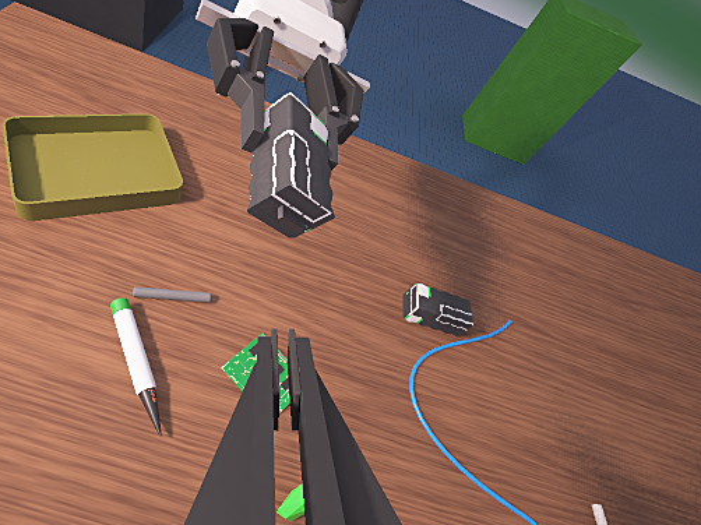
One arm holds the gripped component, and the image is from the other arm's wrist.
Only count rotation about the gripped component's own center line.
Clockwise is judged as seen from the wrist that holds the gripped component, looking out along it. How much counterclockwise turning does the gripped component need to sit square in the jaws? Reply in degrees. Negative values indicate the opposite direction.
-19
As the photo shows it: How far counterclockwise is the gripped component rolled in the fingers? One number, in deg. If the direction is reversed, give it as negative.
-19
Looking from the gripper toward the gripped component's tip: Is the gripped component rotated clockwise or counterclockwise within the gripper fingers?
Counterclockwise
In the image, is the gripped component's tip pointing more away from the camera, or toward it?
Toward
